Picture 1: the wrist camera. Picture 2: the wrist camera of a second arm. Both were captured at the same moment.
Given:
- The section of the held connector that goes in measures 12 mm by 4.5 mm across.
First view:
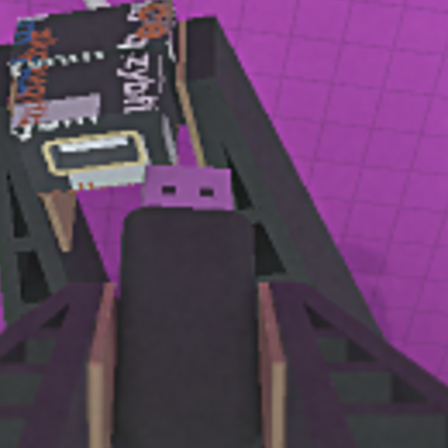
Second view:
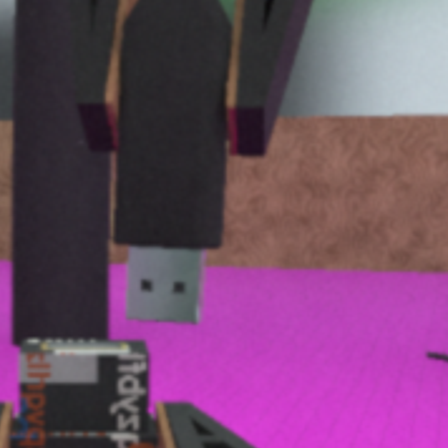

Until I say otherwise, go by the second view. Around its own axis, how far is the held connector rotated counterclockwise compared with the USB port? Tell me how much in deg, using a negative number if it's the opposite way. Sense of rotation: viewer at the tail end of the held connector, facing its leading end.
-15
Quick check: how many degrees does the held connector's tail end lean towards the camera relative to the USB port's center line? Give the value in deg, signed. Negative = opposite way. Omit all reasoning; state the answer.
-3
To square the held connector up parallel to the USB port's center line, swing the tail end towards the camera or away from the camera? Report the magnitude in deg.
towards, 3°
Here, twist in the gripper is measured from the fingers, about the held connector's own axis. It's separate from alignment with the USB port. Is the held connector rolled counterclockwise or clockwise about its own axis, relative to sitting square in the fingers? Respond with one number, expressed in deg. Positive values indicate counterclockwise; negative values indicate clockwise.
-4
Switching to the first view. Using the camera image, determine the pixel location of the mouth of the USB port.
[94, 153]
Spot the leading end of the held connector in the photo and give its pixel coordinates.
[186, 178]
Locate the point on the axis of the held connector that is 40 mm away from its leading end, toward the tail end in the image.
[186, 391]
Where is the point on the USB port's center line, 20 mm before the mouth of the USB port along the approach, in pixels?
[82, 253]
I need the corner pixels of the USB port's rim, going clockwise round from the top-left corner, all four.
[47, 145], [133, 134], [141, 160], [56, 171]
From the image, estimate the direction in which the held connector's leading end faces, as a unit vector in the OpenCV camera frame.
[-0.02, -0.60, 0.80]
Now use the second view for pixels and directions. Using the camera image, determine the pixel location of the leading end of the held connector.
[163, 320]
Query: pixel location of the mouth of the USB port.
[84, 346]
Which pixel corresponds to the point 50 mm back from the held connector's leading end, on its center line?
[179, 7]
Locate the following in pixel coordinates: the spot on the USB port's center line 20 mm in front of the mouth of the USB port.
[84, 225]
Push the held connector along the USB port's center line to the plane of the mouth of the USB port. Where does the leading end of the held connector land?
[163, 349]
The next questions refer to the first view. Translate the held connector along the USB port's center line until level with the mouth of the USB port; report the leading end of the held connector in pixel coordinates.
[187, 155]
